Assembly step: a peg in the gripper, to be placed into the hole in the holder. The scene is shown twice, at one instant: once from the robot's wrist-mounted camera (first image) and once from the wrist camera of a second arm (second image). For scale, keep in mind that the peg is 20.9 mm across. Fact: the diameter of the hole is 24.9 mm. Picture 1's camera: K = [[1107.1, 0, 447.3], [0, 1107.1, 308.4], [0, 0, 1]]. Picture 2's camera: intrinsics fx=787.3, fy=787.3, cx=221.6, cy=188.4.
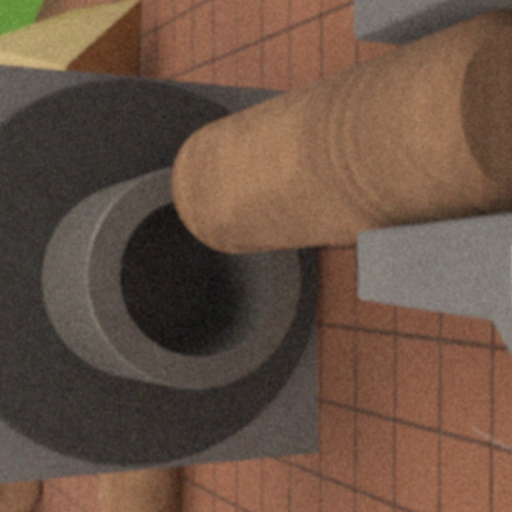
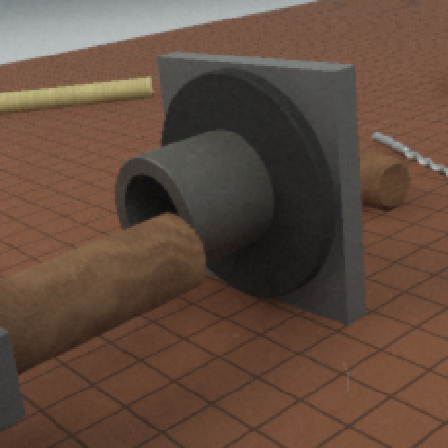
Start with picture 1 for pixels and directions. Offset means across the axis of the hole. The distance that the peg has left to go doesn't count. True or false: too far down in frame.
False

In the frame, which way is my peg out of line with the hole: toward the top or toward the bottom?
top

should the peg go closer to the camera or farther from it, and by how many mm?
closer to the camera, 7.5 mm

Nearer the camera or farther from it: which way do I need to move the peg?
Nearer the camera.
